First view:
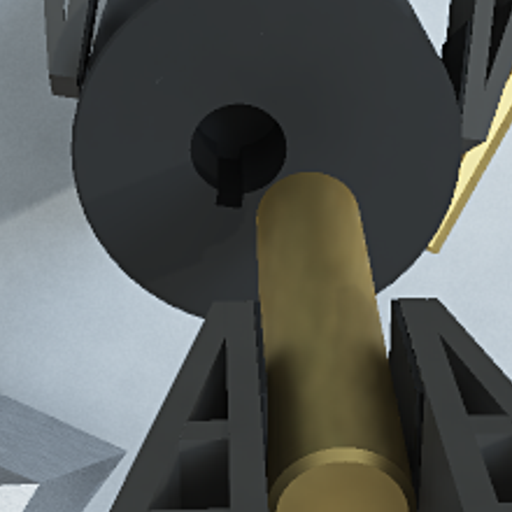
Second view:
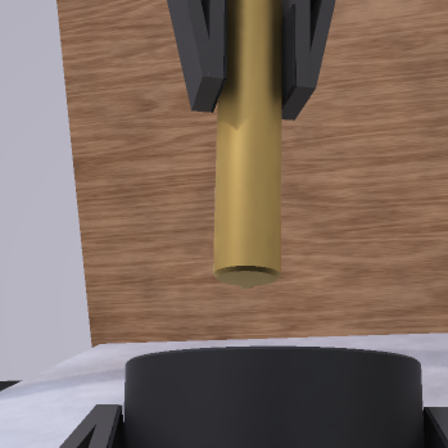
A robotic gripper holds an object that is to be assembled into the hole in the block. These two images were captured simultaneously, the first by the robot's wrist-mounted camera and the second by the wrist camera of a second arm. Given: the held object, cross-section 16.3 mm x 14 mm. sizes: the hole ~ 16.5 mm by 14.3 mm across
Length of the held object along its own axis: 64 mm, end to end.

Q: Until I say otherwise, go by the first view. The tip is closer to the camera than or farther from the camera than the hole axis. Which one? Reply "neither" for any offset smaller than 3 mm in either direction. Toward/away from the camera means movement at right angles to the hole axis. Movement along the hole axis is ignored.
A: Farther
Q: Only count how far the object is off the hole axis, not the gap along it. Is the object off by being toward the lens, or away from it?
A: Away from the lens, 4.0 mm.
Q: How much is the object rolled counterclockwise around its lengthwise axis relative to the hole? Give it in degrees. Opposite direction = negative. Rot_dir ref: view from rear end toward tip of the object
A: -1
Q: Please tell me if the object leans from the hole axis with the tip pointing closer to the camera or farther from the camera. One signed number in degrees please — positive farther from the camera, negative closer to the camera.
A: -2
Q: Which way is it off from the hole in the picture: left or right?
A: Right
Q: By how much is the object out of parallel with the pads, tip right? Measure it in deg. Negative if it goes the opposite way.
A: 1
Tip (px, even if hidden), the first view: (307, 216)
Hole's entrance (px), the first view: (238, 149)
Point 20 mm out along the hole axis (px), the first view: (241, 203)
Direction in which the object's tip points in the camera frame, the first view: [-0.01, -0.40, 0.92]
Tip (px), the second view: (247, 278)
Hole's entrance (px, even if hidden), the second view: (294, 364)
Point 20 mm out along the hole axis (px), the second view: (293, 267)
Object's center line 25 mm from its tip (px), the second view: (248, 165)
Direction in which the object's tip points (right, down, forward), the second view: [-0.02, 0.98, -0.21]
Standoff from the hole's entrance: 17.8 mm
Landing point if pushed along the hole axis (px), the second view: (246, 364)
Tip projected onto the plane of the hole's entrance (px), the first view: (299, 167)
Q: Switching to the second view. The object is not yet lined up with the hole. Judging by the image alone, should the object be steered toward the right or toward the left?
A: Toward the right
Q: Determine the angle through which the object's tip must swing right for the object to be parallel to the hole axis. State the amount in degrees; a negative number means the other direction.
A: 1
